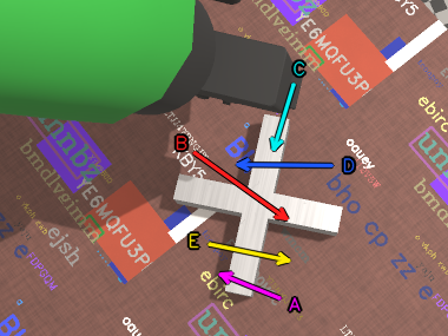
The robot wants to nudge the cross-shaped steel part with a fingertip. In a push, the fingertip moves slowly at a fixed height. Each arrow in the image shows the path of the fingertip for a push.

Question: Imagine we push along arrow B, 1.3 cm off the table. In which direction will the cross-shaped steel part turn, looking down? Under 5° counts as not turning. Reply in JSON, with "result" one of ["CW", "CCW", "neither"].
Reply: {"result": "CW"}
